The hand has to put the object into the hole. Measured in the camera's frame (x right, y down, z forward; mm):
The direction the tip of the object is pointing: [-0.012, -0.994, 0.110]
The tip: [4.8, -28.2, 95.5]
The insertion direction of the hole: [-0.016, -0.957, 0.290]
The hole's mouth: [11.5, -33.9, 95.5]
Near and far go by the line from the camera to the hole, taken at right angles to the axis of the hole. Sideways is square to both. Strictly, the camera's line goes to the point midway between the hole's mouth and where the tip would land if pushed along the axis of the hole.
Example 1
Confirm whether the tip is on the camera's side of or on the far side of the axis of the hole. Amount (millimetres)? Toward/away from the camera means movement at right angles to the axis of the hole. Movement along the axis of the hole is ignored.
1 mm to the far side

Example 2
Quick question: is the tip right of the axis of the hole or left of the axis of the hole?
Left

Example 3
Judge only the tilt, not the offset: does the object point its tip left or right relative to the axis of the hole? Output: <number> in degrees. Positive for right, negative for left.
1

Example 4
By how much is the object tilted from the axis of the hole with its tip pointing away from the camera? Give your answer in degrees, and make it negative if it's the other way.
-10
